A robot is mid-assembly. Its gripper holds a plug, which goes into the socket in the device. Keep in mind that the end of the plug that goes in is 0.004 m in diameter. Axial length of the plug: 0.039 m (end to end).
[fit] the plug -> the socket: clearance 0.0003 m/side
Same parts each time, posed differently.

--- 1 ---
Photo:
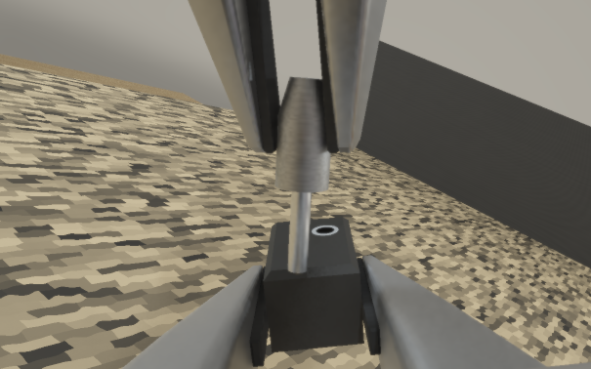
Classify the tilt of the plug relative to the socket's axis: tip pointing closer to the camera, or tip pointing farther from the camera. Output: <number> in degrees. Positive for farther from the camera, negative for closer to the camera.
-5

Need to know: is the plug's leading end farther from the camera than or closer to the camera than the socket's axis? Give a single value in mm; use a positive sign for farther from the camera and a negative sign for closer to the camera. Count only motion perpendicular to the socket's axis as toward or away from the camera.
-24.4
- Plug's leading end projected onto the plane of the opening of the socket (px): (297, 276)

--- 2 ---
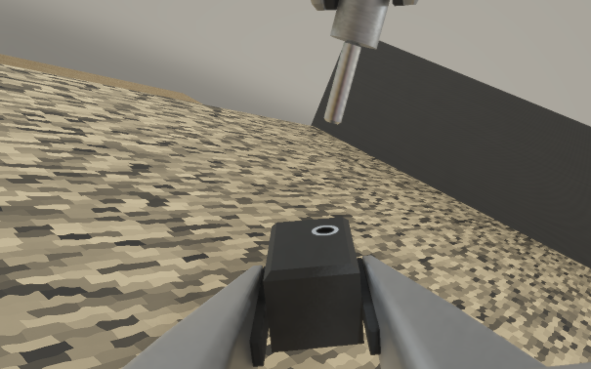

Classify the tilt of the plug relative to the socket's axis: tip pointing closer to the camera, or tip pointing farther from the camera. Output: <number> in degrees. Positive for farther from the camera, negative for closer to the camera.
-5

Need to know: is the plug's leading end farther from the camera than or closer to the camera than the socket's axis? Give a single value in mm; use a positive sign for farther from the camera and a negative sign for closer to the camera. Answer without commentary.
-4.7
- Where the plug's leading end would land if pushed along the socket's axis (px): (340, 236)

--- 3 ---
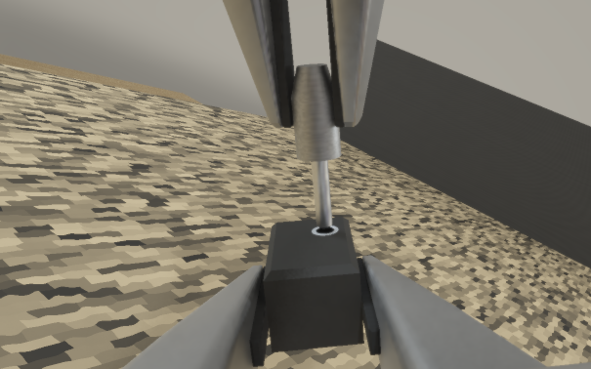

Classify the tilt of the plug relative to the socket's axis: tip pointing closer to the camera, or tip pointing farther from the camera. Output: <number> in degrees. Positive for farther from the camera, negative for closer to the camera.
0

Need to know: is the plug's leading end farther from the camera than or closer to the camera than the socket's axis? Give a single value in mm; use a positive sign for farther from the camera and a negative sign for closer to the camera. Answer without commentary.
0.0
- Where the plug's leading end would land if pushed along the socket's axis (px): (325, 230)
